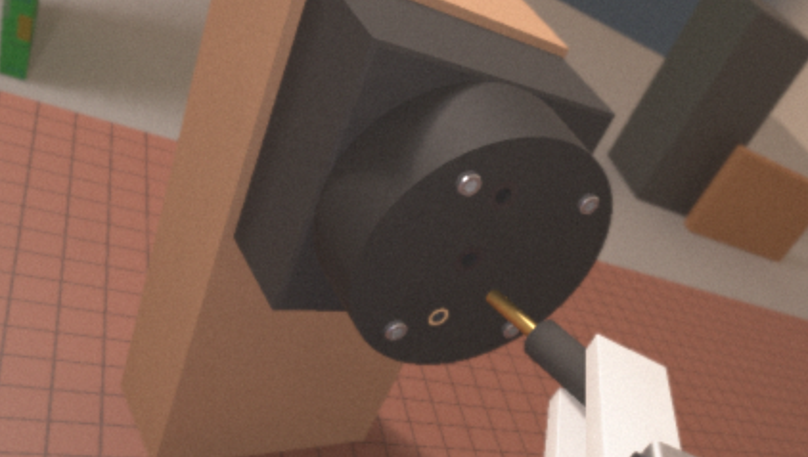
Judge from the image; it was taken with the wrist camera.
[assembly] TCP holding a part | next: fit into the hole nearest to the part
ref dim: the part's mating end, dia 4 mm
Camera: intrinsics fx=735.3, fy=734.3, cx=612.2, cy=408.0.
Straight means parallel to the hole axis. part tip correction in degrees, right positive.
11
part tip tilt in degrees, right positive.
-11
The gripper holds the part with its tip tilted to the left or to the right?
The tip is tilted to the left.
